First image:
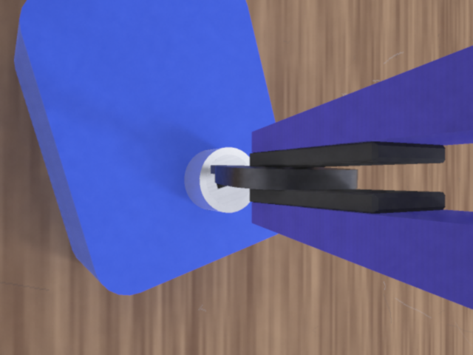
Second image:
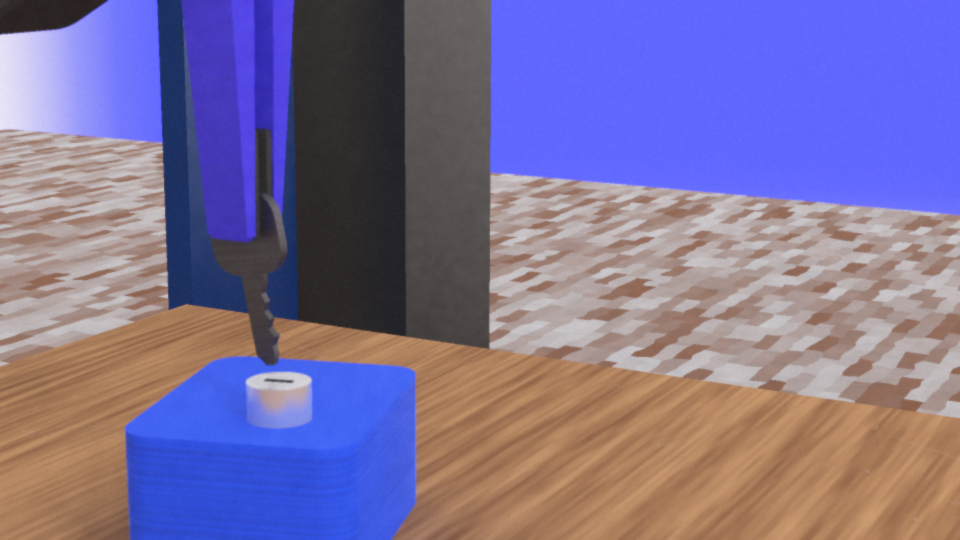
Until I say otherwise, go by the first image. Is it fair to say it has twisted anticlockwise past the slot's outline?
No
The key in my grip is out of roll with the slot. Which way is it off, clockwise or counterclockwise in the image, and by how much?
Clockwise, by 16°.
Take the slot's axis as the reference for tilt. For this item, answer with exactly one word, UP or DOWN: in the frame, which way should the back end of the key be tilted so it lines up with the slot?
UP
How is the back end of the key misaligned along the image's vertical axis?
Tilted down
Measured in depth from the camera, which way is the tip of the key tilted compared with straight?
Away from the camera
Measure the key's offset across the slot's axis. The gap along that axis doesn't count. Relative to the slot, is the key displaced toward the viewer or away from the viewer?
Toward the viewer
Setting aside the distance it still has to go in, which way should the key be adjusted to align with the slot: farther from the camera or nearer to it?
Farther
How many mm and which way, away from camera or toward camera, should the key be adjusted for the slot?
4.0 mm away from the camera.
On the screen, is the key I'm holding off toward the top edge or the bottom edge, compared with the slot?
top
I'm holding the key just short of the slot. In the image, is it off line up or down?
up
